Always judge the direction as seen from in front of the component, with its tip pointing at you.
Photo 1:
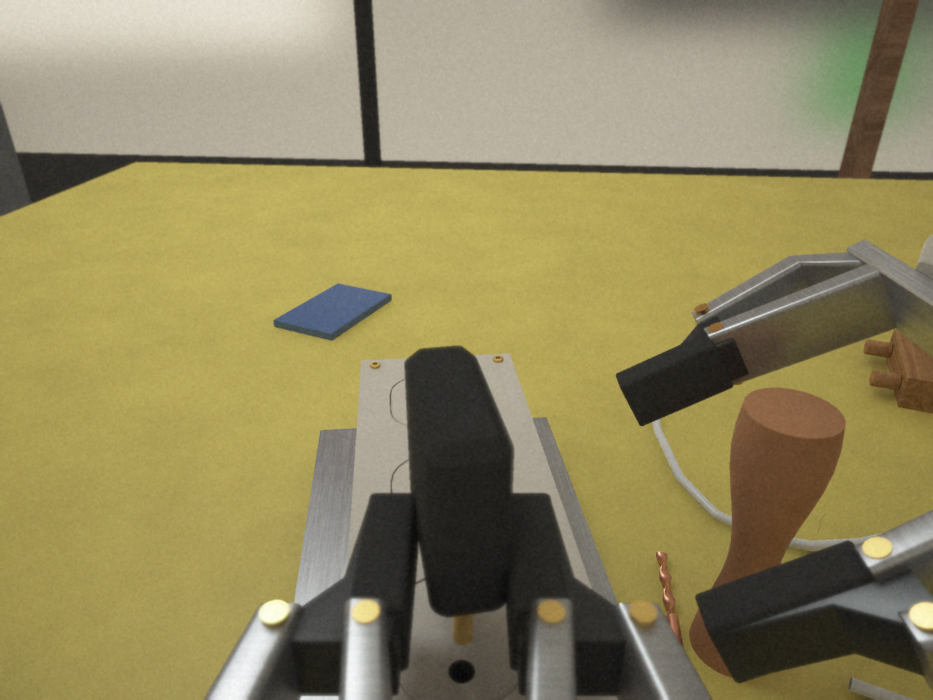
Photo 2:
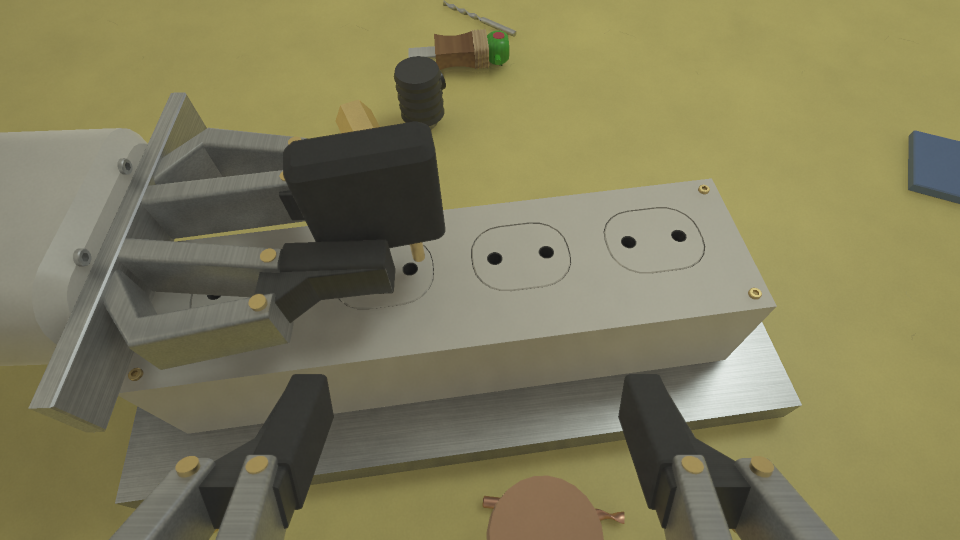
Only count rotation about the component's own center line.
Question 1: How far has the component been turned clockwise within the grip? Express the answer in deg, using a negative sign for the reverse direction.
10

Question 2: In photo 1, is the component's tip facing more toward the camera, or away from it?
away

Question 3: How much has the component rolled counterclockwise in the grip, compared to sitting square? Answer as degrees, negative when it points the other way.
-10
